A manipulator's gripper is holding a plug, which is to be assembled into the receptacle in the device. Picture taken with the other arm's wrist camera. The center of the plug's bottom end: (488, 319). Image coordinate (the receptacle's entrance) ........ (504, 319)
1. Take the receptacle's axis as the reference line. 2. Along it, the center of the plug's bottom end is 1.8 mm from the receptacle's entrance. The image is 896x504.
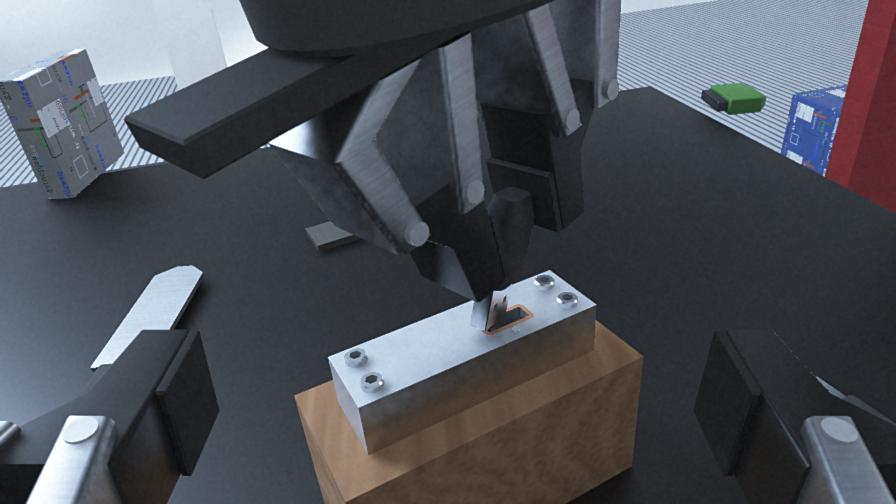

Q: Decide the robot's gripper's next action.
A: Swing the plug's tail end 12° left and 7° towards the camera, pivoting on its bottom. Twist it 31° clockwise, as seen from its tail end. Shift the plug 4.1 mm right and 2.1 mm away from the camera. Then slide it straight in.

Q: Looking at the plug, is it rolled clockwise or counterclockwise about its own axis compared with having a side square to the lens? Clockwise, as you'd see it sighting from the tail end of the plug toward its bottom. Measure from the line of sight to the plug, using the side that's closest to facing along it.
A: Clockwise

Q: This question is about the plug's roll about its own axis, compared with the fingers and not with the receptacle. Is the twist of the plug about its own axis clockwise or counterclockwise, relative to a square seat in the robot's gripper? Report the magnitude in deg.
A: 14° counterclockwise
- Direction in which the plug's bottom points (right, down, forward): [-0.14, 0.90, 0.42]
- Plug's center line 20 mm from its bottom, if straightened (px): (484, 251)
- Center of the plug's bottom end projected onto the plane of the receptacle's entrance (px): (488, 325)
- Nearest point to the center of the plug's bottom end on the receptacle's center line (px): (504, 313)
